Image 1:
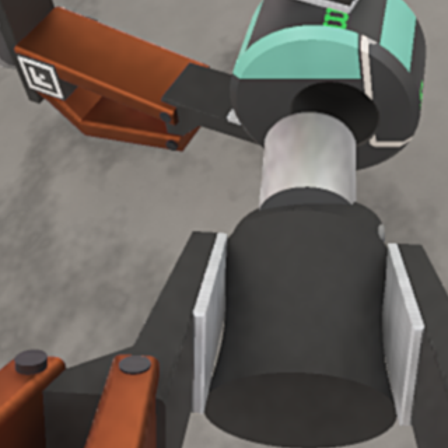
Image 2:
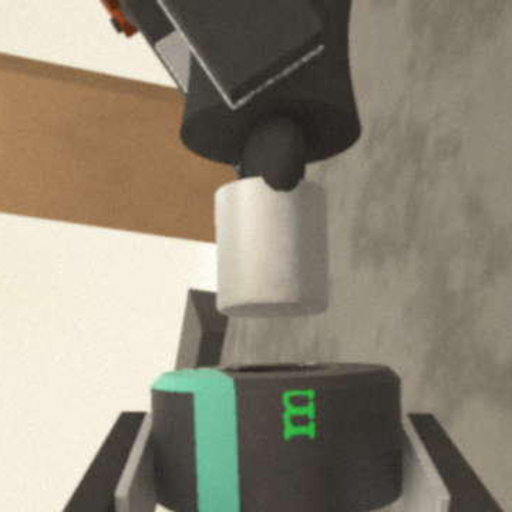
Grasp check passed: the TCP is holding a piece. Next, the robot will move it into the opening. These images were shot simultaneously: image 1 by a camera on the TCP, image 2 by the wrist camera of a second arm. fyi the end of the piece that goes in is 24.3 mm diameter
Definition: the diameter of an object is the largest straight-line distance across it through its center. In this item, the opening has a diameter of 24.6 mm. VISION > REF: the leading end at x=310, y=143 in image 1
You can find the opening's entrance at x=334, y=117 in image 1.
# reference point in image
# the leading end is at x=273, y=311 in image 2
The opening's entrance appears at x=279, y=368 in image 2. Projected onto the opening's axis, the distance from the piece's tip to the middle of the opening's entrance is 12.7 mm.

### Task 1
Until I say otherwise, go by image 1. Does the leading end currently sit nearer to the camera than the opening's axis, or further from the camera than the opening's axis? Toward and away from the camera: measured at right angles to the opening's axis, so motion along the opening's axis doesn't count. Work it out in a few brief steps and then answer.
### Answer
Image 1: leading end at x=310, y=143, opening at x=334, y=117
Image 2: leading end at x=273, y=311, opening at x=279, y=368
Let g be the gap along the axis, d the offset away from image 1's camera, and s the offset to the right in image 1
s ≈ -5.0 mm
In image 1 it looks 8.2 mm out along the axis: 0.69 g + 0.72 d + 0.01 s = 8.2
In image 2 it looks 12.4 mm out along the axis: 1.0 g - 0.01 d + 0.06 s = 12.4
Solving: g = 12.7 mm, d = -0.7 mm
Answer: Nearer
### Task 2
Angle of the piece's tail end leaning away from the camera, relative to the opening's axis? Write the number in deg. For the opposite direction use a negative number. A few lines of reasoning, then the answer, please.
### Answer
If it were straight, the piece would be seen about 46° from end-on
It's seen about 47° from end-on
Its tail end leans 47 - 46 = 1° further from the camera, so its leading end points nearer to the camera
Answer: 1
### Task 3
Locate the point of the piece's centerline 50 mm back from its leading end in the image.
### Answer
x=303, y=305
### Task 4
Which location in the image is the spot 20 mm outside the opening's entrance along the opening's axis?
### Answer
x=323, y=168
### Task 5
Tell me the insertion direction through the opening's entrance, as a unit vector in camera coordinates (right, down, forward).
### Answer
[0.18, -0.76, 0.62]
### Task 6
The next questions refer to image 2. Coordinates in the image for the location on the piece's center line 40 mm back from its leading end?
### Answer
x=270, y=129
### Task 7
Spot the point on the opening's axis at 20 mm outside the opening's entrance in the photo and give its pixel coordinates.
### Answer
x=277, y=278
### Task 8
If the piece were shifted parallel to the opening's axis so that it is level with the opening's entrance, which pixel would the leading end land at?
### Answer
x=274, y=369
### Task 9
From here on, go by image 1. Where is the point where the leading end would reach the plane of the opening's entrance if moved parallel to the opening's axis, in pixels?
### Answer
x=317, y=111
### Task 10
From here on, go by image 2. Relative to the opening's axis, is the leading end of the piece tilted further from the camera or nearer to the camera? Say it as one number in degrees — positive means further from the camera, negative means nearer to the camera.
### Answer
-8
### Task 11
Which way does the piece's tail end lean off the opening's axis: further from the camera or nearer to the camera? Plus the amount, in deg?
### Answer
Further, 8°
